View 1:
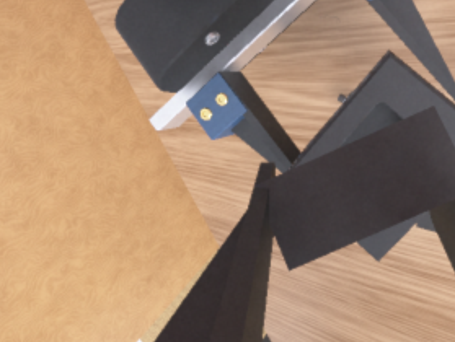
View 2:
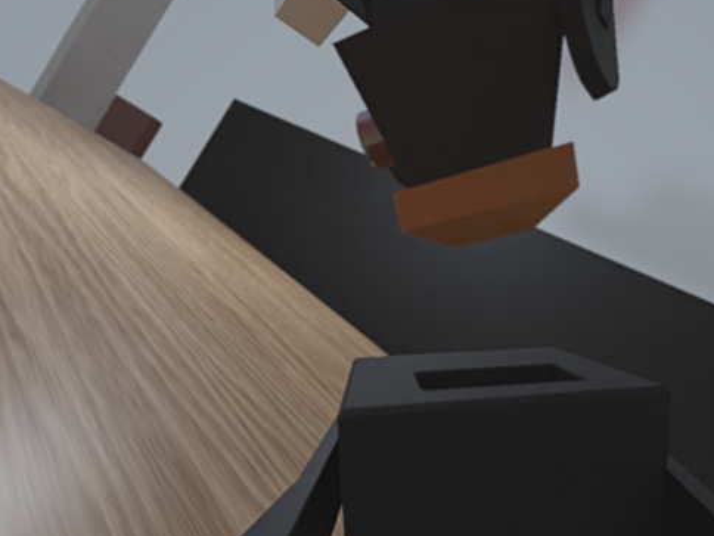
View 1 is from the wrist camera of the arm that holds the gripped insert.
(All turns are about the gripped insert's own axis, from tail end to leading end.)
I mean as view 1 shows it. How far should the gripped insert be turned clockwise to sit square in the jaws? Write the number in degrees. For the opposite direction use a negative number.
24
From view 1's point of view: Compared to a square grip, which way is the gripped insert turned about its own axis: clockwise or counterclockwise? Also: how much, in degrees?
24° counterclockwise
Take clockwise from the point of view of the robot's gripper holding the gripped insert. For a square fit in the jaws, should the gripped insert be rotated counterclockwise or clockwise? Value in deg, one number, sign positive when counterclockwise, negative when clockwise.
-24
